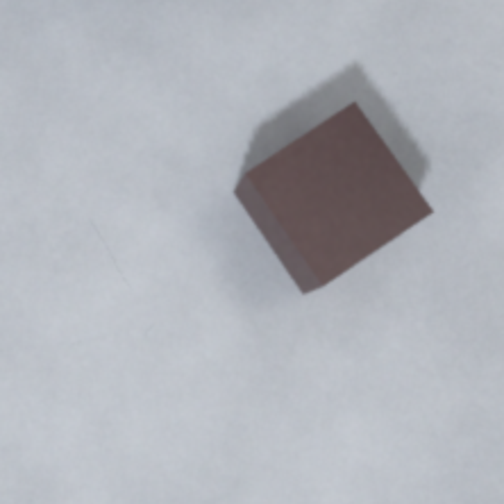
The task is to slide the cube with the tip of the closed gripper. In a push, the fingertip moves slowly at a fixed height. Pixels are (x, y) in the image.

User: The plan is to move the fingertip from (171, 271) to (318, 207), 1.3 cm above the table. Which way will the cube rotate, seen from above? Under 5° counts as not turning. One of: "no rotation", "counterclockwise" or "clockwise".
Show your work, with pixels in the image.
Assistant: In the image, it goes mostly right.
The center of mass is at (328, 201).
The push's line passes through the center of mass.
Pushing right, through the center of mass, slides it with almost no turn.
Answer: no rotation
